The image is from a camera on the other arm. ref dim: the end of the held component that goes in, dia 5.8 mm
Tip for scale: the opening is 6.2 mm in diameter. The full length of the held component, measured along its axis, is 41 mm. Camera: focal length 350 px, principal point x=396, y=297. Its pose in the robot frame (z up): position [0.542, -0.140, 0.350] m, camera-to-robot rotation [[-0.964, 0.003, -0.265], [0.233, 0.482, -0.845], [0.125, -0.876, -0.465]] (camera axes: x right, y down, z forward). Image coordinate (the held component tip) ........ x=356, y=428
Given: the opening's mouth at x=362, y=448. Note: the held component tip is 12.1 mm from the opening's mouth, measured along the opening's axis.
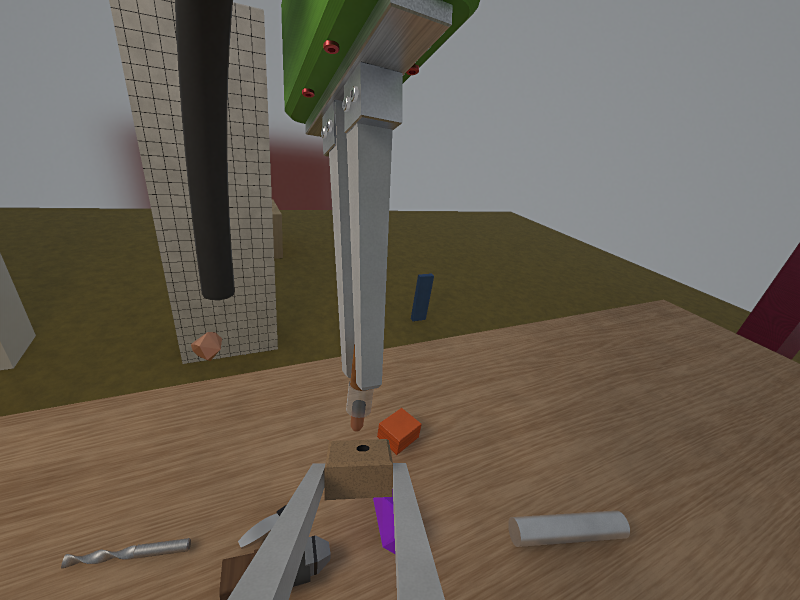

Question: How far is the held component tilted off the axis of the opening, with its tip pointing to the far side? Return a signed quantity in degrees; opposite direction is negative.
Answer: +14
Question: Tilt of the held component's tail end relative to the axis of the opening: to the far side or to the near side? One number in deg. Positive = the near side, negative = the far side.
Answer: +14
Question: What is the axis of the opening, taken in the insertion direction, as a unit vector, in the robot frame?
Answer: [0.00, 0.41, -0.91]
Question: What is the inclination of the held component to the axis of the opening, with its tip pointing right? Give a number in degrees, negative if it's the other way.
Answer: -5
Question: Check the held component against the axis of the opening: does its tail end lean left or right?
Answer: right
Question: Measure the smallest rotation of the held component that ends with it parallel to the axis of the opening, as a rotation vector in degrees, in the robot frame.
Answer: [15, 2, 1]
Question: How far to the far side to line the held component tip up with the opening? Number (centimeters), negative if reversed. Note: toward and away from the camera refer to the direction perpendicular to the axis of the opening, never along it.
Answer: +0.55
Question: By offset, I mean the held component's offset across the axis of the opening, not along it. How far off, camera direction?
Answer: 5.5 mm too close to the camera.
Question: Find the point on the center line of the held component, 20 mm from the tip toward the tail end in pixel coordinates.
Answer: x=360, y=390
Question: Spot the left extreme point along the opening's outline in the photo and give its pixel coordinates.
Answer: x=356, y=448
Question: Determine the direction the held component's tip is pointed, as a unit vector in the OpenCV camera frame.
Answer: [-0.13, 0.94, 0.31]
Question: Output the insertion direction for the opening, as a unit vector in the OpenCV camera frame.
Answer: [-0.02, 1.00, 0.08]
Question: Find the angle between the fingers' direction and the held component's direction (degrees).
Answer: 15 degrees
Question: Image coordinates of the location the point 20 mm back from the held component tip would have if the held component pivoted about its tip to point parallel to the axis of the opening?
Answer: x=356, y=384
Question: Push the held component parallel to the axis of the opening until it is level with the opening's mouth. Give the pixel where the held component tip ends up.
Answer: x=356, y=454
